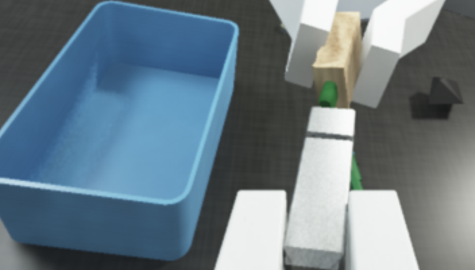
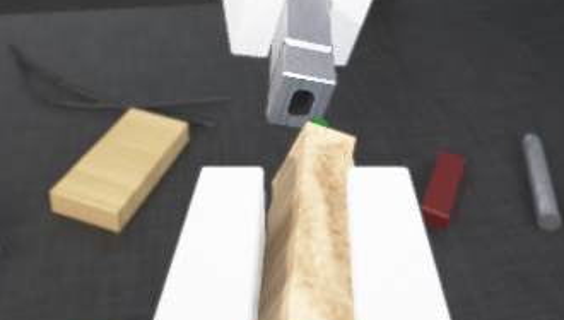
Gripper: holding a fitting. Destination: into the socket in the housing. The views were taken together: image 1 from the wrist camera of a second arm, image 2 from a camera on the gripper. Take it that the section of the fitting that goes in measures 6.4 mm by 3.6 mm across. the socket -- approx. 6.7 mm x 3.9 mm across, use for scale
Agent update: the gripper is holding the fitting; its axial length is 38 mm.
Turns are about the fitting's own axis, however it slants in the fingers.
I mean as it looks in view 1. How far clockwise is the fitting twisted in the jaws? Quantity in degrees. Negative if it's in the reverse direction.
-22

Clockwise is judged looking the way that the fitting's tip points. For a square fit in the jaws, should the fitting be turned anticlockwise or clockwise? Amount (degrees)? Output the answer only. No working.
22° anticlockwise

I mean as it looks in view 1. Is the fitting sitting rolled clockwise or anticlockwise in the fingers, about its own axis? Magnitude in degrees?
22° anticlockwise
